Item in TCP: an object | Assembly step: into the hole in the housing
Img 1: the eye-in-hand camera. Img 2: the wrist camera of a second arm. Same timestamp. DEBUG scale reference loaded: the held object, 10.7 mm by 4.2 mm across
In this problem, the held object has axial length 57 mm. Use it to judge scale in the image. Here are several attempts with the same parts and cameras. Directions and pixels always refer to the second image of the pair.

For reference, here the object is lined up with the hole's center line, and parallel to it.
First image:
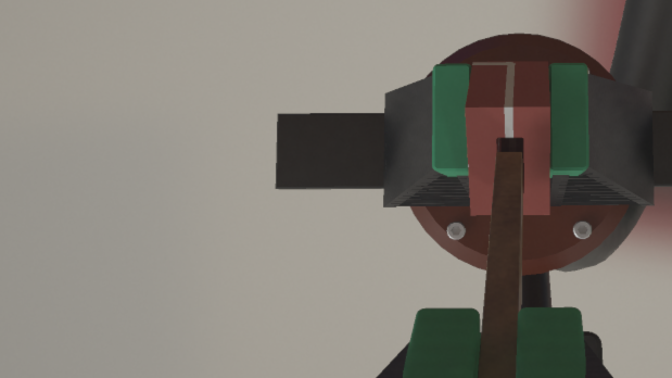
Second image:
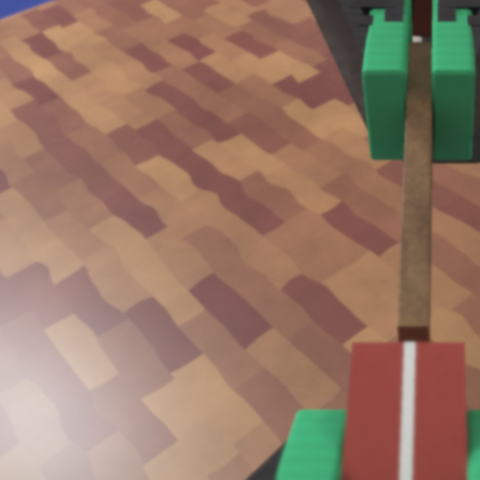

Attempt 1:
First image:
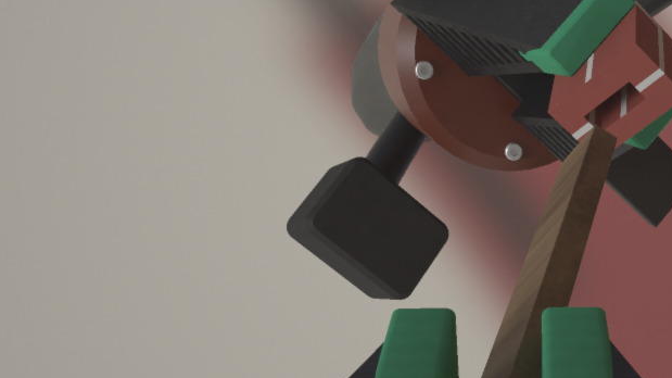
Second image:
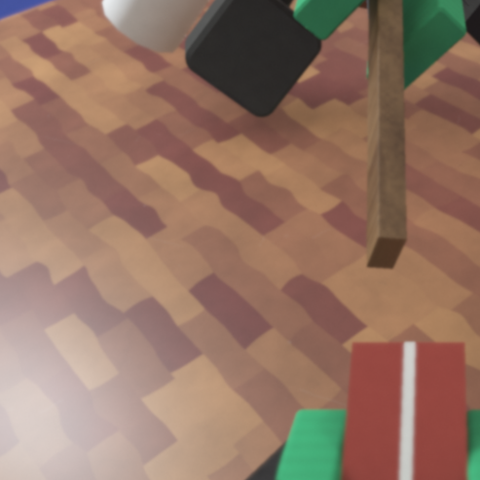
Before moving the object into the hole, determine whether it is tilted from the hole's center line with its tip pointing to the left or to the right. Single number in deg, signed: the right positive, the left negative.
3

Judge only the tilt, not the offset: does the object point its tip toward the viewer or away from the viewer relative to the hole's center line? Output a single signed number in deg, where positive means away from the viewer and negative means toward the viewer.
9

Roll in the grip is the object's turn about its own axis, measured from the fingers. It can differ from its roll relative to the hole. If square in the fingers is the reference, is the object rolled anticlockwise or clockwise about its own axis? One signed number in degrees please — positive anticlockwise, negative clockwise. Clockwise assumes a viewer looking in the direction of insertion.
-30

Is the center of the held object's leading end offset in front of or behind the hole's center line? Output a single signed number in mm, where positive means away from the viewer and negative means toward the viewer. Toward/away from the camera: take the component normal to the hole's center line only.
0

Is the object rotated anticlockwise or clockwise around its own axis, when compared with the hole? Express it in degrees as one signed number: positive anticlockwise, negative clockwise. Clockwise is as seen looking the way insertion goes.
14
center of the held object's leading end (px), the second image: (385,253)
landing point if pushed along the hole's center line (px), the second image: (379,373)
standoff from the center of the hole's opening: 19 mm
